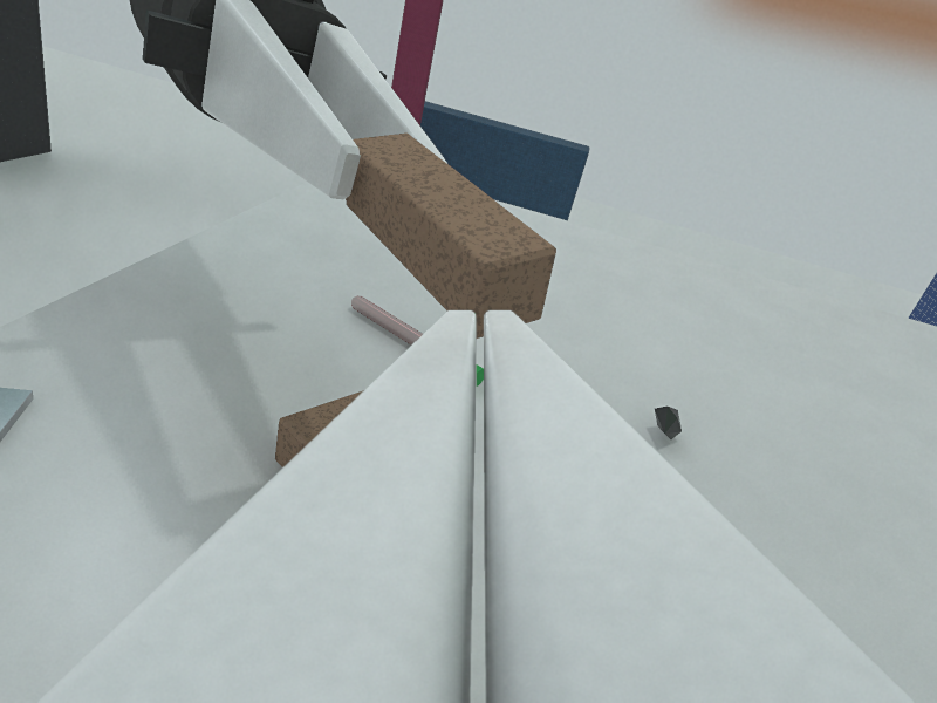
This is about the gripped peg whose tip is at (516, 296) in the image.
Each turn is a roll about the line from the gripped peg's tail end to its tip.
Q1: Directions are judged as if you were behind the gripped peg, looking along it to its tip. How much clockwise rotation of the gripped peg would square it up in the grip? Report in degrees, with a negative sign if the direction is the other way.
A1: -15
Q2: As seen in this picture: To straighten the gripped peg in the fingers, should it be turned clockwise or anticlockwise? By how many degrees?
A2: clockwise, 15 degrees
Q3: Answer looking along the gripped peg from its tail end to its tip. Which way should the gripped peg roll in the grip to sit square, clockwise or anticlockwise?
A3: anticlockwise
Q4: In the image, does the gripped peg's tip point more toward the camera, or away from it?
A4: toward
